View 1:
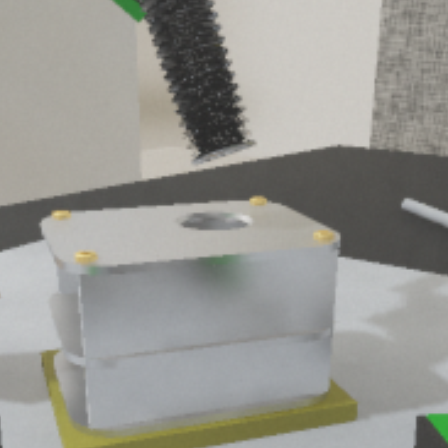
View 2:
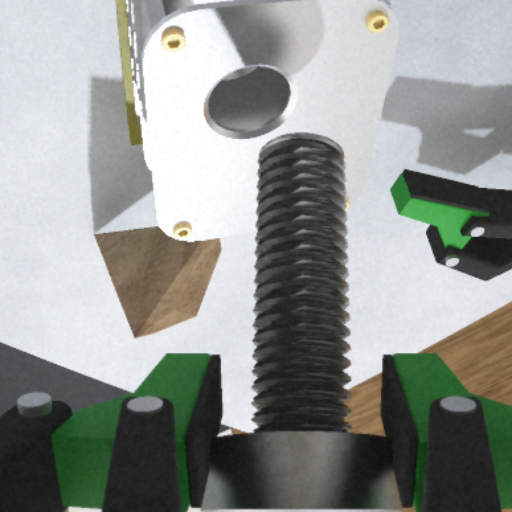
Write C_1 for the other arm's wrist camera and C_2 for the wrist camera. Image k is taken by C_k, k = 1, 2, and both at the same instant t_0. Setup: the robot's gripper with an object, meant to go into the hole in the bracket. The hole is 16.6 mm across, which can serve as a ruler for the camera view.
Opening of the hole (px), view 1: [214, 220]
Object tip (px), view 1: [224, 155]
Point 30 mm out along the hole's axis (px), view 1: [214, 89]
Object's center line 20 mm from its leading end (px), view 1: [196, 66]
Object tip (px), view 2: [301, 154]
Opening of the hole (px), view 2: [250, 103]
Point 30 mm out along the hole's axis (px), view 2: [293, 218]
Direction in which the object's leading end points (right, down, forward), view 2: [0.00, -0.93, 0.38]
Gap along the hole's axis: 16.1 mm
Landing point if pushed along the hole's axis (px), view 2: [278, 98]
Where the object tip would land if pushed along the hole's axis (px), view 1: [223, 225]

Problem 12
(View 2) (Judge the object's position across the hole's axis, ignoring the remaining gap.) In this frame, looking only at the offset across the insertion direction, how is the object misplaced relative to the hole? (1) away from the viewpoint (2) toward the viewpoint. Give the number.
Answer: 1

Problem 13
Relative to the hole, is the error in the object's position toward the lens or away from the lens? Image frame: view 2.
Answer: Away from the lens

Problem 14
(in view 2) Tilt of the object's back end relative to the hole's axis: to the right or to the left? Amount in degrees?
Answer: 19 degrees left

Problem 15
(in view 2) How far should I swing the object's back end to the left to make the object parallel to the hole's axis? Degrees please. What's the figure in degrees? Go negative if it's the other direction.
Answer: -19

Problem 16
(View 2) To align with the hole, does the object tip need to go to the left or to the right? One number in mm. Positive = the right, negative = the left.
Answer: -5.3

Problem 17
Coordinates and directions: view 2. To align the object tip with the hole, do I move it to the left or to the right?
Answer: Left

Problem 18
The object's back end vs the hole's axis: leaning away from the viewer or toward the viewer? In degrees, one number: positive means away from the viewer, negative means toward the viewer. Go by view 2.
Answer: 9

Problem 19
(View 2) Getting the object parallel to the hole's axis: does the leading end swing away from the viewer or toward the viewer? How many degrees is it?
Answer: 9 degrees away

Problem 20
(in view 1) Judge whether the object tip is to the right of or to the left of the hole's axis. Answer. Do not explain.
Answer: Right
